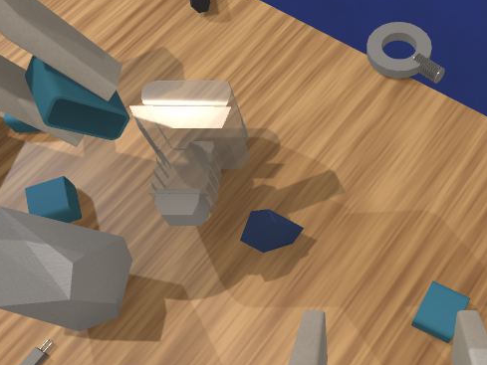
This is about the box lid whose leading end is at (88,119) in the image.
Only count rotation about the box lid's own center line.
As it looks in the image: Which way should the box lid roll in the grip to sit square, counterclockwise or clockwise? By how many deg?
7° clockwise
